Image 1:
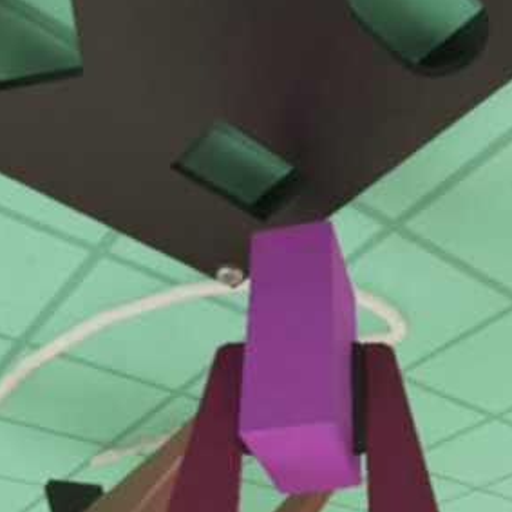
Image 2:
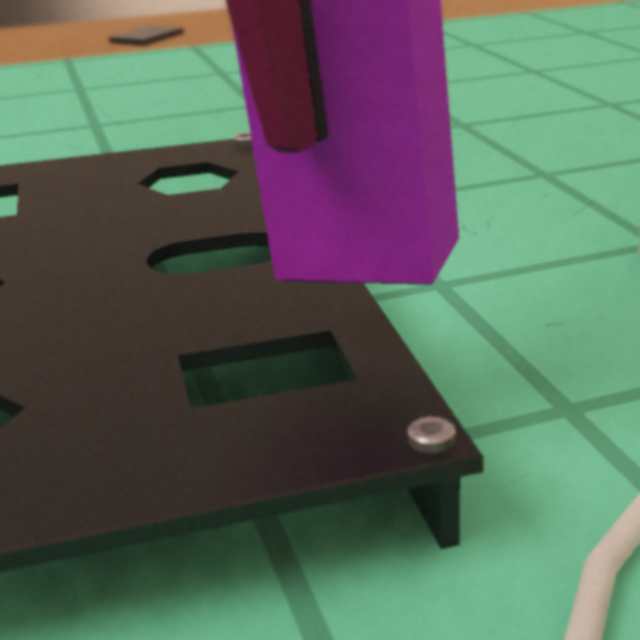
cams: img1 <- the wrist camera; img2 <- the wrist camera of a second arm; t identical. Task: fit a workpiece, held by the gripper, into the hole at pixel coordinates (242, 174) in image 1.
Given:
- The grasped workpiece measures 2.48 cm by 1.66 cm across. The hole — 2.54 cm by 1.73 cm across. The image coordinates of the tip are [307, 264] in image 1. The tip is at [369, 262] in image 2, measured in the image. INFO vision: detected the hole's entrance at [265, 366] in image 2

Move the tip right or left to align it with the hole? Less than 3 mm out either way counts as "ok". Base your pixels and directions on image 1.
left
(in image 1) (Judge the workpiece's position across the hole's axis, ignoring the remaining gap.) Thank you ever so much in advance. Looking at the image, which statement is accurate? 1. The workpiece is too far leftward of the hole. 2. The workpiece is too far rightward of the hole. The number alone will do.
2
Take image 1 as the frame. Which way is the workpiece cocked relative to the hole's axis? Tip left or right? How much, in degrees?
right, 2°
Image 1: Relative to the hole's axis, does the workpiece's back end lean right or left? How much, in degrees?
left, 2°
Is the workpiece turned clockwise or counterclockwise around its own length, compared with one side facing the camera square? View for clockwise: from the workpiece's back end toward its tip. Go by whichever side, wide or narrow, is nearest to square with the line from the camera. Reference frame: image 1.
counterclockwise
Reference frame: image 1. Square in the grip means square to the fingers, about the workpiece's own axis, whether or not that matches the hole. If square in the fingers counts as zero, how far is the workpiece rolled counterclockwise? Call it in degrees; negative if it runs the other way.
13
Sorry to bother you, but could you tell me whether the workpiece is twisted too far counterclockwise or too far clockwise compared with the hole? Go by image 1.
Clockwise
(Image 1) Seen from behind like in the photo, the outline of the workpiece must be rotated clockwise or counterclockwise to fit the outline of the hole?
counterclockwise
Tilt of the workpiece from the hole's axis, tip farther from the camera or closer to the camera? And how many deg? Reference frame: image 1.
farther, 4°
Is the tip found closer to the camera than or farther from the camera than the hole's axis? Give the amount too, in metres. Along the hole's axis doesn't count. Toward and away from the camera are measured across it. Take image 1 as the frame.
farther, 0.0112 m
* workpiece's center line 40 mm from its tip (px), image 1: [305, 423]
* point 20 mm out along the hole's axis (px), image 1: [240, 248]
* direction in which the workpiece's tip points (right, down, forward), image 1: [-0.02, -0.84, 0.54]
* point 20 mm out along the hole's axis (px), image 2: [253, 248]
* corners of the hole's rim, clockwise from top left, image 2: [177, 355], [330, 330], [358, 379], [190, 408]
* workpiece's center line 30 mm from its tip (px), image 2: [345, 67]
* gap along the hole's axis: 0.0150 m
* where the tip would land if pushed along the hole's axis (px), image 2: [373, 347]
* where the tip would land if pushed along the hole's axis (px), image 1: [305, 212]
